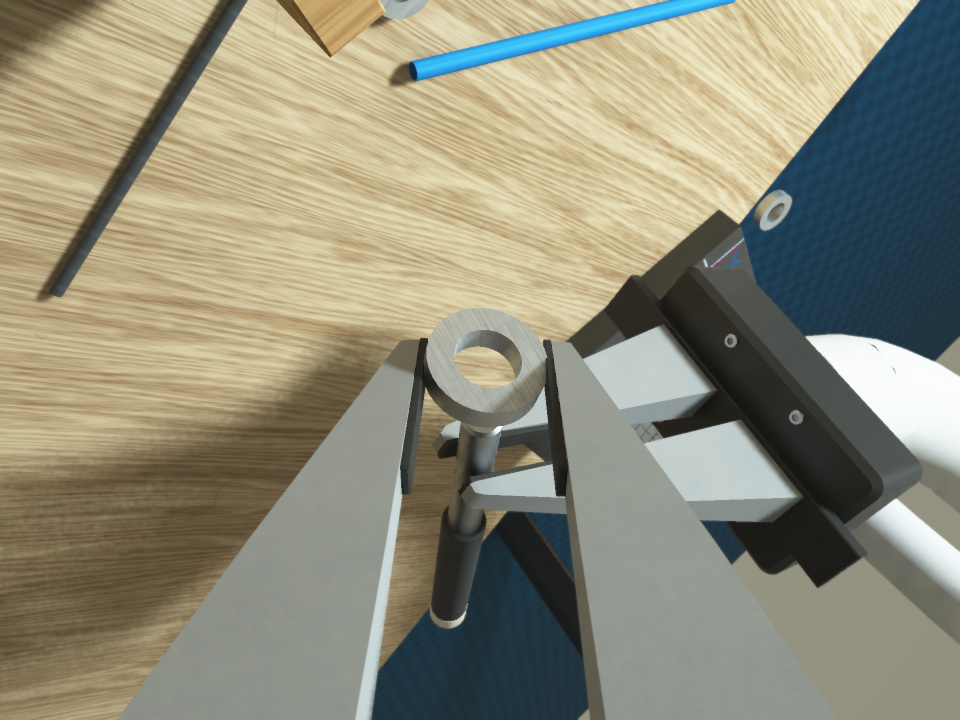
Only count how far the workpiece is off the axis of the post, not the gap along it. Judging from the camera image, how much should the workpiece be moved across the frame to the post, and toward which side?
2 mm toward the right
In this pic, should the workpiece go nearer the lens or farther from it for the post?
Farther
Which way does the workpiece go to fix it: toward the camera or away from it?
Away from the camera, 5 mm.
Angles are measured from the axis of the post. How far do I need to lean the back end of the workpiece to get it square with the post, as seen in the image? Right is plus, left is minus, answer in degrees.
-6.4°
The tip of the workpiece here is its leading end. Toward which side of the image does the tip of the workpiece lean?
Left
